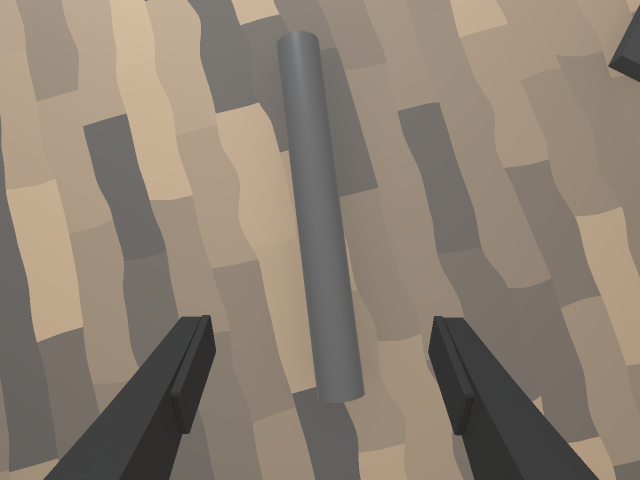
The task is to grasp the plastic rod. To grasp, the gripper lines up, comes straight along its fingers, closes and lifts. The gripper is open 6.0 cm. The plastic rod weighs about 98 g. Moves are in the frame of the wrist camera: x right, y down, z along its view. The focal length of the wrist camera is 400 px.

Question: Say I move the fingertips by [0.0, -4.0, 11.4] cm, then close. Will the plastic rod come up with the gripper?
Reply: Yes.

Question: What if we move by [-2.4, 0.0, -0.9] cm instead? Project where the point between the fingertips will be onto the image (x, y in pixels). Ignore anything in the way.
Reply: [227, 341]

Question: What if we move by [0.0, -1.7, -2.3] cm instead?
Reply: [322, 278]

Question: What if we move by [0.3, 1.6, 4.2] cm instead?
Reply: [329, 349]

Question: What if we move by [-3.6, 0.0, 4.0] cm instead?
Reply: [226, 308]
